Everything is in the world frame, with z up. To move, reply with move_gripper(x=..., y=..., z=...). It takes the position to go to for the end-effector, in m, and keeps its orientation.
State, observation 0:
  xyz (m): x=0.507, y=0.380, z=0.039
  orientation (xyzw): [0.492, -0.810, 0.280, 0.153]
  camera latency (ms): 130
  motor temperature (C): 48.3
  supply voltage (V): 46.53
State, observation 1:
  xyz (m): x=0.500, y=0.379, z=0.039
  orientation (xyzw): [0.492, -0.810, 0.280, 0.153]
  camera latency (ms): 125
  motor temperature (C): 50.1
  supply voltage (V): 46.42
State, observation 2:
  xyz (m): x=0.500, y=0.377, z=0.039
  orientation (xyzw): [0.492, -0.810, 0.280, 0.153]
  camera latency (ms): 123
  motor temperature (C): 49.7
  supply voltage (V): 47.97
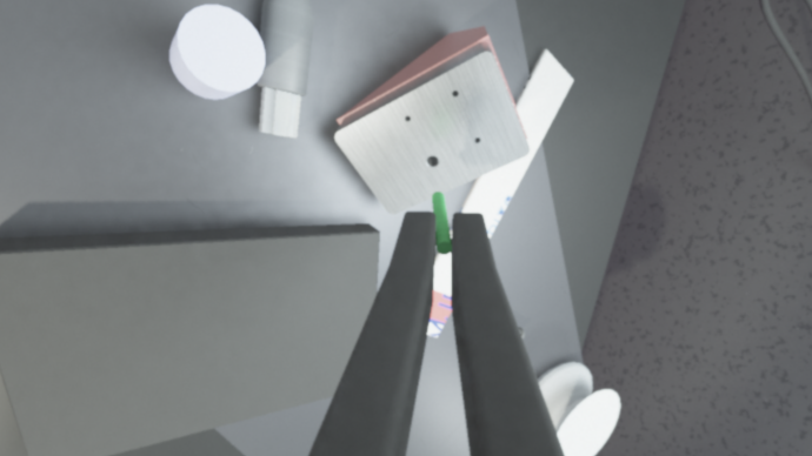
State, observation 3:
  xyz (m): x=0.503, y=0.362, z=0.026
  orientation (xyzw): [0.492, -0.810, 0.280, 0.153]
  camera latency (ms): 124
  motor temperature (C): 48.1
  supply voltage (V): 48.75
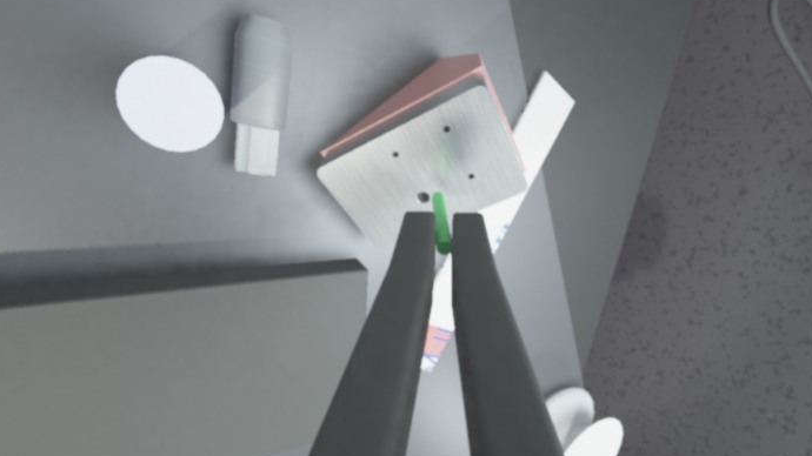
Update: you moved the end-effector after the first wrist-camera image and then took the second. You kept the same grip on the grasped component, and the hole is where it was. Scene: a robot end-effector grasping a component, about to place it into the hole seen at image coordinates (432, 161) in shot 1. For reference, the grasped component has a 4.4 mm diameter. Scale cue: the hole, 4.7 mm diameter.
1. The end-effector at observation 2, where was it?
x=0.500, y=0.377, z=0.039
